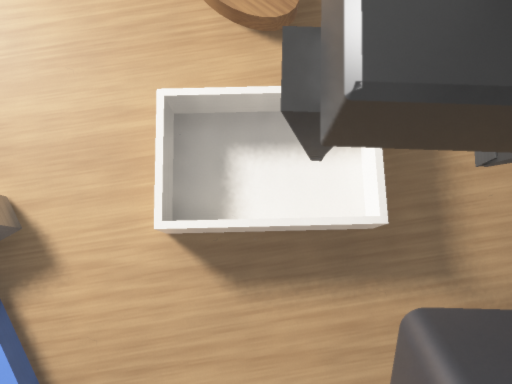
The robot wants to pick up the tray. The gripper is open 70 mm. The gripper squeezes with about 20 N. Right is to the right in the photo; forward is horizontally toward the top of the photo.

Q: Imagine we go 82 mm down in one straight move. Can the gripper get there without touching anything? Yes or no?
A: No
